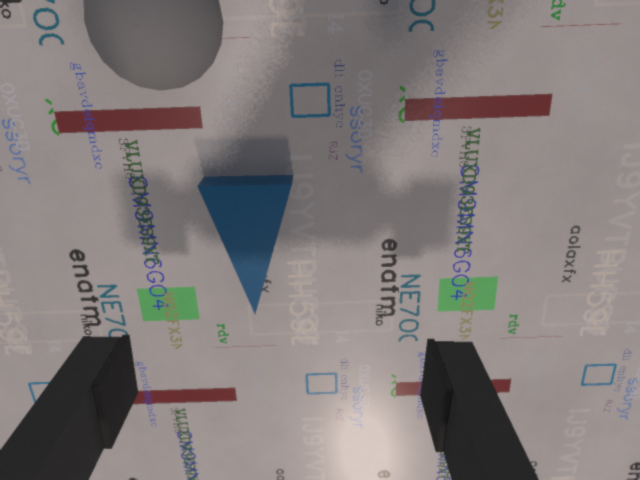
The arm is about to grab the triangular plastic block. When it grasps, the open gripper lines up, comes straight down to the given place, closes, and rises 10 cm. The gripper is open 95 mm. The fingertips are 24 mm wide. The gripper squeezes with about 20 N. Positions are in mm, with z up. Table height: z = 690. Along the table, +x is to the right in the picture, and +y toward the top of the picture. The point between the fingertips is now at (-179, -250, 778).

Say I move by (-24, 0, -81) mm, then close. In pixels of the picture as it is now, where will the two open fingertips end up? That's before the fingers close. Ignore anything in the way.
(140, 256) and (340, 260)

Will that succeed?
Yes

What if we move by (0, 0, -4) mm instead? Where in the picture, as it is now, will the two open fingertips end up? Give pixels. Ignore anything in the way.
(138, 357) and (421, 361)

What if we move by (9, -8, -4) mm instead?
(169, 377) and (446, 380)

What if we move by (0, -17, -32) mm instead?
(166, 348) and (404, 351)

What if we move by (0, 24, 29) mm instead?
(85, 357) and (454, 362)

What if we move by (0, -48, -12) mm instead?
(163, 445) and (407, 448)

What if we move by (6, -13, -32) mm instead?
(180, 340) and (419, 343)

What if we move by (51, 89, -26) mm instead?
(287, 72) and (596, 79)

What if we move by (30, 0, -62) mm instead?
(249, 275) and (464, 279)
